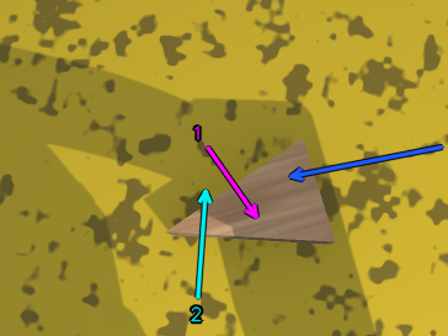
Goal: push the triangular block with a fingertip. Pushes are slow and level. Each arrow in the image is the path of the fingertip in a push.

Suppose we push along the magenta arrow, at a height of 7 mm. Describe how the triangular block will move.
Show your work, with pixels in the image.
The push goes from [208, 147] to [256, 216].
In the image, it goes mostly down.
The center of mass is at [267, 205].
The push's line passes left of the center of mass.
Pushing down, left of the center of mass, turns it counterclockwise.
Answer: It slides, and turns counterclockwise by about 35° (seen from above).
